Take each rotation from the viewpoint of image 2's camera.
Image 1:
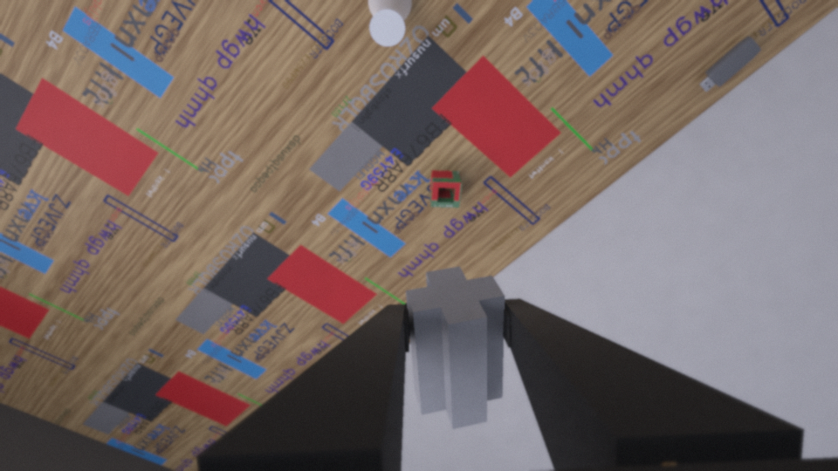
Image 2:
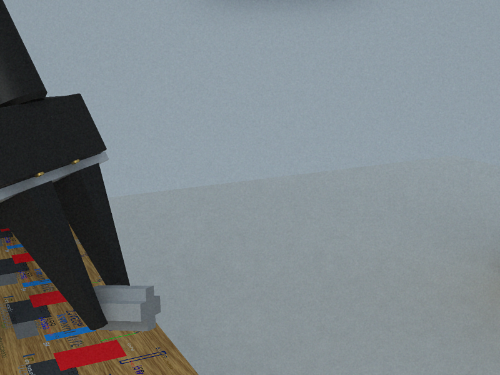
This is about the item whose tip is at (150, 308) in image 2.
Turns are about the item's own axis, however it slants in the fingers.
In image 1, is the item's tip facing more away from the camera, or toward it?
away
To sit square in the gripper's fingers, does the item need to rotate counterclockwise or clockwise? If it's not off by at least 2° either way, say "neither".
counterclockwise
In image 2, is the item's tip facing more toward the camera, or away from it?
toward
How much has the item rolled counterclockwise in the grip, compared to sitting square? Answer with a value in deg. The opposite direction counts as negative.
-11
